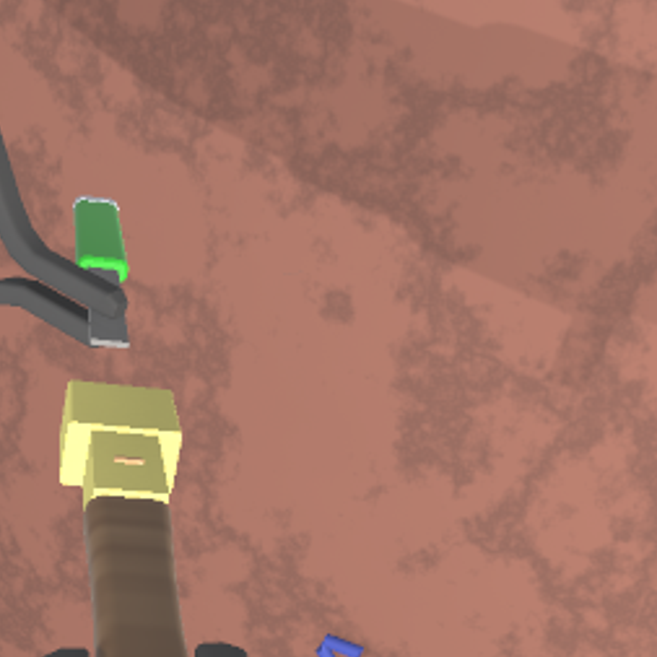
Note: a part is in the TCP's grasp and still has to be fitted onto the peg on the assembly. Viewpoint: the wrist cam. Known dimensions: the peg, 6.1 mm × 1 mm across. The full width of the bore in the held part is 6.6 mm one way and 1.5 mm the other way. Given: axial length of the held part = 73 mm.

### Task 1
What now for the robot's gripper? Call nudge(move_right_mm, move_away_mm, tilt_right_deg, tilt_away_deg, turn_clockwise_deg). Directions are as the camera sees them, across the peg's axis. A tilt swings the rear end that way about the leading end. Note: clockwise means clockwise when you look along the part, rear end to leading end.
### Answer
nudge(0.2, 0.0, 0, 0, 0)

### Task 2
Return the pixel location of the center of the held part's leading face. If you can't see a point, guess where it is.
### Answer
x=115, y=413

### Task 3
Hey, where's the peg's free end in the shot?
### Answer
x=109, y=343

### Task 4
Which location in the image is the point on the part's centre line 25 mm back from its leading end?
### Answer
x=125, y=504

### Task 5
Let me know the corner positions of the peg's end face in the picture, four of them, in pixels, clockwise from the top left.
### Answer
x=90, y=338, x=129, y=342, x=128, y=348, x=90, y=344

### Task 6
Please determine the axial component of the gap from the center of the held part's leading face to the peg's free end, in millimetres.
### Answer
26.4

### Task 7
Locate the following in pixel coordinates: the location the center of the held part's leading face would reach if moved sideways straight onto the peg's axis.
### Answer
x=116, y=413

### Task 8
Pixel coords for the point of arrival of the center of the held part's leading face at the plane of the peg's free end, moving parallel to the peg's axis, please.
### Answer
x=108, y=343

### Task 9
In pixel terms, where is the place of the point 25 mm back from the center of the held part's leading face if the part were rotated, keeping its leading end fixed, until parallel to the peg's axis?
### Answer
x=124, y=504

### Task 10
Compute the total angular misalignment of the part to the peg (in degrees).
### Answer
0
